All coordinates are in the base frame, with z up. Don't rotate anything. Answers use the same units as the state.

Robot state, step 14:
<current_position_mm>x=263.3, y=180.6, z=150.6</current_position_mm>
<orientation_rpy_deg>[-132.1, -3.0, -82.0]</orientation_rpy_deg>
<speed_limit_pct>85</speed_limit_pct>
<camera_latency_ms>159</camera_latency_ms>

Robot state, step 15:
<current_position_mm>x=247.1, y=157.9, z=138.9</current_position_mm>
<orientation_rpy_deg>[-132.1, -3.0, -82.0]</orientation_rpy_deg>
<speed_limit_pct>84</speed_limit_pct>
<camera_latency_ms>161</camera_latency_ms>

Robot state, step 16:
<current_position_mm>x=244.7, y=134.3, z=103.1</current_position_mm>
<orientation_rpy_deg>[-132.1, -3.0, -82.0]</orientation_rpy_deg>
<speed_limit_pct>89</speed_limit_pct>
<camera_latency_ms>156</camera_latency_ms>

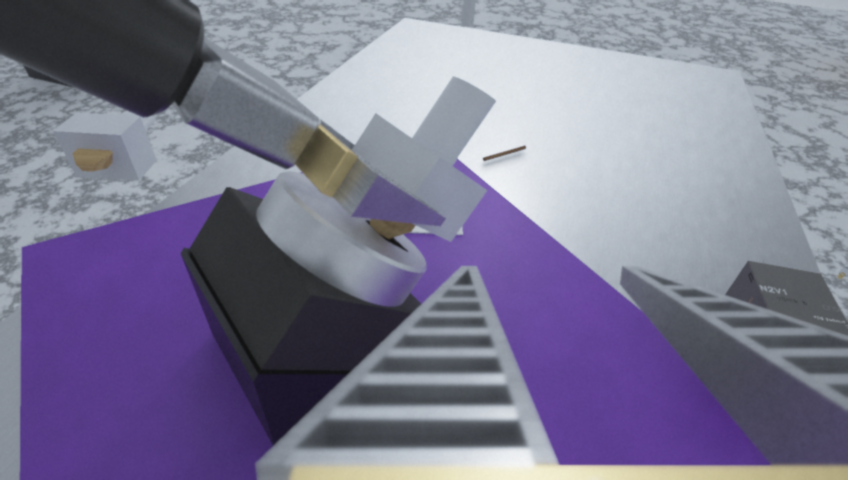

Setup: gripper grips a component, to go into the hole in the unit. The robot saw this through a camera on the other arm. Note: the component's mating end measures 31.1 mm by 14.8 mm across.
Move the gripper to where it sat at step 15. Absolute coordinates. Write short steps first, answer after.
Now at x=244.7, y=134.3, z=103.1
Move by x=2.4, y=23.6, z=35.8
x: 244.7 + 2.4 = 247.1
y: 134.3 + 23.6 = 157.9
z: 103.1 + 35.8 = 138.9
=> x=247.1, y=157.9, z=138.9
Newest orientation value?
[-132.1, -3.0, -82.0]
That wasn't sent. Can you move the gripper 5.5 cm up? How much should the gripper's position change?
x=0.0, y=0.0, z=55.0
